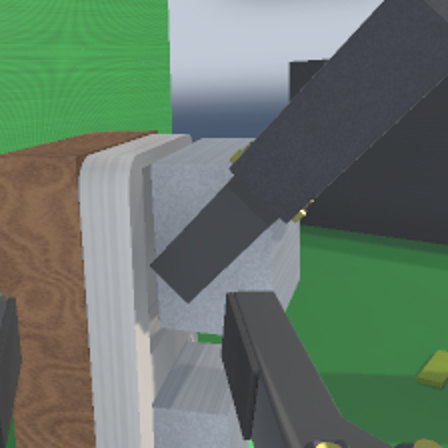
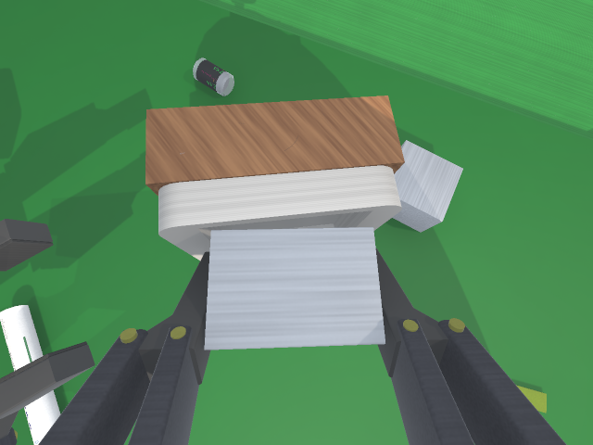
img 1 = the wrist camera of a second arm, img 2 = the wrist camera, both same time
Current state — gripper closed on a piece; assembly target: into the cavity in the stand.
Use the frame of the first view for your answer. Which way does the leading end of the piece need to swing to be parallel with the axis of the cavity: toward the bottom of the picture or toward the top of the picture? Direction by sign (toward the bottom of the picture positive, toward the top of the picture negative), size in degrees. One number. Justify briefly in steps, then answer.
Leading end at (182, 225)
30 mm back along its center line: (259, 229)
If it were straight, that would be at (261, 227)
The difference has a component of 1.8 px toward the bottom of the picture
At about 2.7 px/mm, that's 1.8 / 2.7 = 0.7 mm
Its rear end leans asin(0.7 / 30) = 1° that way, so its leading end points toward the top of the picture
Answer: 1
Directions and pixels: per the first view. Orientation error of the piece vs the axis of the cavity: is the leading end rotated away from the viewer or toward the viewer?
Away
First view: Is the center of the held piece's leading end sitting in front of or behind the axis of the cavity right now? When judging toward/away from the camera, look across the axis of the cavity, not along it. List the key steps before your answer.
The first view: leading end at (182, 225), cavity at (170, 241)
The second view: leading end at (291, 244), cavity at (285, 238)
Let g be the gap along the axis, d the offset away from the first view's camera, and s the offset downward in the first view
s ≈ -6.2 mm
In the first view it looks 4.6 mm out along the axis: 0.97 g + 0.24 d = 4.6
In the second view it looks 2.8 mm across the axis (right is positive): 0.95 d - 0.31 s = 2.8
Solving: g = 4.5 mm, d = 0.9 mm
Answer: Behind
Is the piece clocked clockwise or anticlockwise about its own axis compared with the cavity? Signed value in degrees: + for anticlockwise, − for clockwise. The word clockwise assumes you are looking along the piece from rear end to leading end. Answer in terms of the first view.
3
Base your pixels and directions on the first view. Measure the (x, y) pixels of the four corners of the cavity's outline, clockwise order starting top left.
(142, 168), (186, 146), (190, 294), (150, 356)
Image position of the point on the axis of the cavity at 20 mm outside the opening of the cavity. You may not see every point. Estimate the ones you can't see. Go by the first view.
(221, 243)
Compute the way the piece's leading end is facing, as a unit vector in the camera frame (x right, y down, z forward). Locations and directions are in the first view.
[-0.92, -0.05, 0.40]
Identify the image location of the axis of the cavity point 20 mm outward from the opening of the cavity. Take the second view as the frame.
(290, 280)
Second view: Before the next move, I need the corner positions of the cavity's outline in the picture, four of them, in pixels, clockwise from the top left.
(197, 228), (373, 210), (337, 245), (226, 257)
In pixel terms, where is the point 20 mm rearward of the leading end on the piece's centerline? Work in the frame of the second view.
(292, 289)
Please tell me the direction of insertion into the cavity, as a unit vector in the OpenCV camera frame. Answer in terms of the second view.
[-0.13, -0.96, 0.27]
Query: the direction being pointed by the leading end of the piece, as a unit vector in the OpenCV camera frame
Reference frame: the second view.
[-0.03, -0.96, 0.28]
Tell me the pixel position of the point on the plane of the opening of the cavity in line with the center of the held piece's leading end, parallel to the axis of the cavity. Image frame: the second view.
(290, 235)
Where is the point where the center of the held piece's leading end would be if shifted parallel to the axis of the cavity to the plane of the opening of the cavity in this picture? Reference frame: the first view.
(171, 225)
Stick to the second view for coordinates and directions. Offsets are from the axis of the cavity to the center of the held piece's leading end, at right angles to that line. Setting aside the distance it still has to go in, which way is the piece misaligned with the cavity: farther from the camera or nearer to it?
Nearer
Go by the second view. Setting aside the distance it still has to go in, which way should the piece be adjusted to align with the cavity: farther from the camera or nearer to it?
Farther
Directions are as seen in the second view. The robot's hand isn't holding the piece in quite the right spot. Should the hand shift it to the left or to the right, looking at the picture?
It should shift it to the left.
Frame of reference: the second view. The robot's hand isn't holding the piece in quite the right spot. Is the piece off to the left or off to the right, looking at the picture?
It's off to the right.
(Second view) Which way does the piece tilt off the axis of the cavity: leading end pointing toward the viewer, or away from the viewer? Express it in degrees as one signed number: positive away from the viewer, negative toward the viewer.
1
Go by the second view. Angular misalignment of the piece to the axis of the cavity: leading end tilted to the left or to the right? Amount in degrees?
6 degrees right
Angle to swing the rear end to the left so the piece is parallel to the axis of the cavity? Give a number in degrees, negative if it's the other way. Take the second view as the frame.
-6
